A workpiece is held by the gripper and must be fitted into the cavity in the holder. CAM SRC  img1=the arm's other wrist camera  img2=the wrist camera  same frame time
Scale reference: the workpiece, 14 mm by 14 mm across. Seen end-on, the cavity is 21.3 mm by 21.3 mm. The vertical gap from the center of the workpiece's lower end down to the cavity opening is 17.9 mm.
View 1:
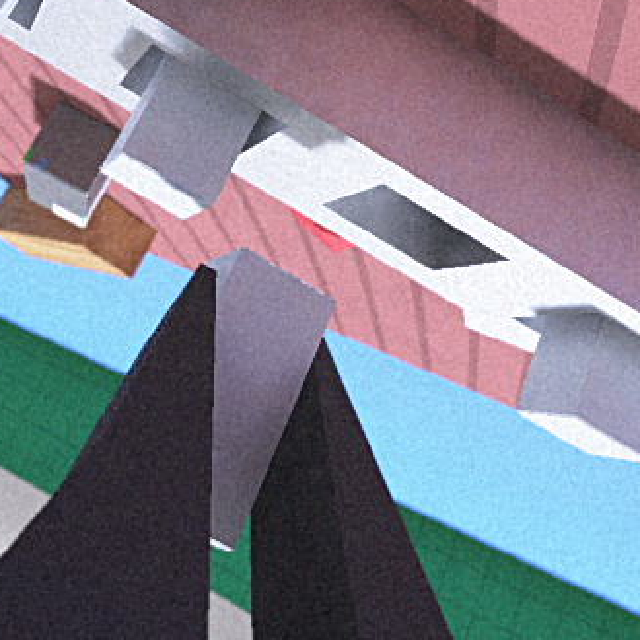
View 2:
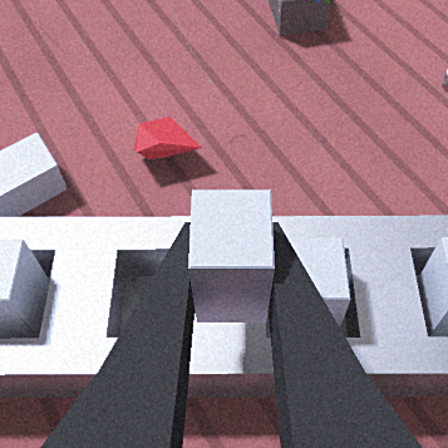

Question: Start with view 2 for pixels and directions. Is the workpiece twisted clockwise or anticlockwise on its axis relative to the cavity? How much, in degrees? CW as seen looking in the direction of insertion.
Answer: 0 deg
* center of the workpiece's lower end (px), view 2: (231, 287)
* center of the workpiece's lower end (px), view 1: (269, 278)
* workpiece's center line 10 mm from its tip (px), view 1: (237, 349)
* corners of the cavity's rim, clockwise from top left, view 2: (117, 248), (202, 248), (199, 337), (105, 338)
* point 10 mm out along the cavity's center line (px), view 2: (151, 274)
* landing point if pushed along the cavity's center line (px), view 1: (323, 161)
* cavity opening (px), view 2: (156, 291)

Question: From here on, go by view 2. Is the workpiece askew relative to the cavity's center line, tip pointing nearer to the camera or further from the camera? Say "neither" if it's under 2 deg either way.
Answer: further

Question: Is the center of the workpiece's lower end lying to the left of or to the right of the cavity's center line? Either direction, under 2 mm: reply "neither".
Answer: right
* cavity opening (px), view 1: (410, 230)
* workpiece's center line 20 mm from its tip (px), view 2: (231, 251)
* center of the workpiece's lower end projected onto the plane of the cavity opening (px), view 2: (232, 317)
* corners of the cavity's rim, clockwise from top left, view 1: (320, 204), (383, 183), (510, 260), (432, 271)

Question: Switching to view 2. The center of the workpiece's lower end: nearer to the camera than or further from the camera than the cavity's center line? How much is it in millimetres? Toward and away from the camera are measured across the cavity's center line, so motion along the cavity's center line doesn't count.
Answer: 9.6 mm nearer

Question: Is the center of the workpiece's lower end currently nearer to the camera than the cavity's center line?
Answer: yes

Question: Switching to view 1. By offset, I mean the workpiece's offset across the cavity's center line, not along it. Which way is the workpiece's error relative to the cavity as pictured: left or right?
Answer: Left

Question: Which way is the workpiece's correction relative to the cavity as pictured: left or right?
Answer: Right

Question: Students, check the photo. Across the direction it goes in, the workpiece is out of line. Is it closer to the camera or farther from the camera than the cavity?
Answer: Closer

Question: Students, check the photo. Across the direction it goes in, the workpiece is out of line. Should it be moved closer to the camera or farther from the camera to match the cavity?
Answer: Farther
